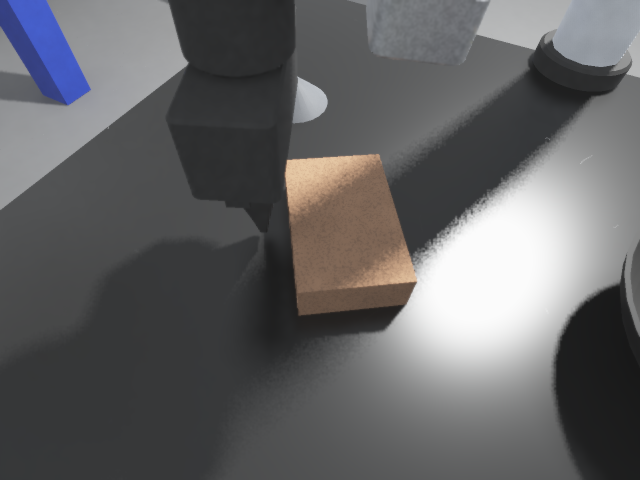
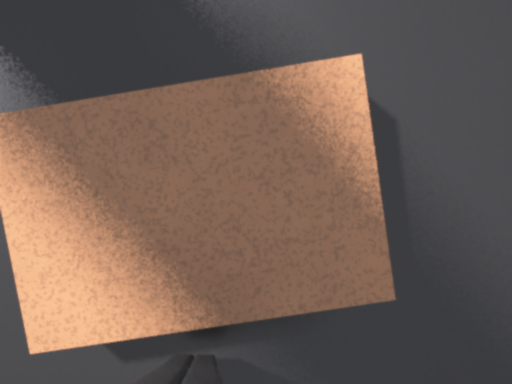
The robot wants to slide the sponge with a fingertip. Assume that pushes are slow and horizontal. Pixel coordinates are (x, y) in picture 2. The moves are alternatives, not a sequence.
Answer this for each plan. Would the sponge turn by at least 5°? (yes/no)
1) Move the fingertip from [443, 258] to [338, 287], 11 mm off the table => yes
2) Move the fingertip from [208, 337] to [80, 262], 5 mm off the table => yes
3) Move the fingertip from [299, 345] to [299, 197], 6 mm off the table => yes
